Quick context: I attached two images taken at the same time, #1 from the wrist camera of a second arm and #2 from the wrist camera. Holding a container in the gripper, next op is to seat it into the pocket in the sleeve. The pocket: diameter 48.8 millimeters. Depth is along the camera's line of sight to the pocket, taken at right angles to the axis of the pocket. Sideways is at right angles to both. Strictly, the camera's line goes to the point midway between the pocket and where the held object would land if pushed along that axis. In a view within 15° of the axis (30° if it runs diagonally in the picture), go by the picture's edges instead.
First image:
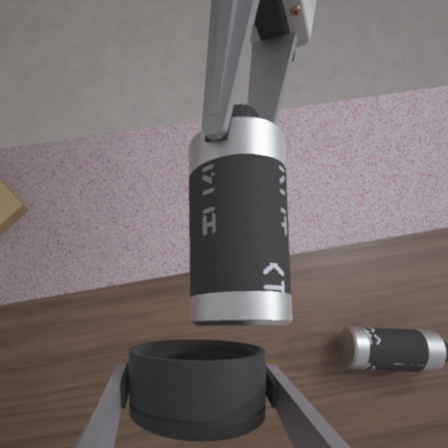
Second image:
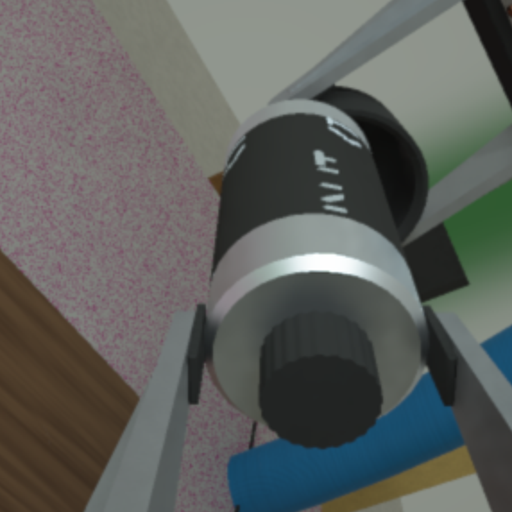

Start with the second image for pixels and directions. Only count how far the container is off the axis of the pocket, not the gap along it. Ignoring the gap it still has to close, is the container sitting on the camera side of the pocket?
Yes

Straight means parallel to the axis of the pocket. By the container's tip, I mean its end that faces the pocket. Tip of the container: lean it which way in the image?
Left

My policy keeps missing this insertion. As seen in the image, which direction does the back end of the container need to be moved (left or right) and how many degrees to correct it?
Right, 6 degrees

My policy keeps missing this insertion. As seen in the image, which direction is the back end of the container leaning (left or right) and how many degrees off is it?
Left, 6 degrees

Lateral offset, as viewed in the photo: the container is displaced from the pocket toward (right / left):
Left

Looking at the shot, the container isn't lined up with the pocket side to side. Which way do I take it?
Right

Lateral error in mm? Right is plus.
-9.3 mm
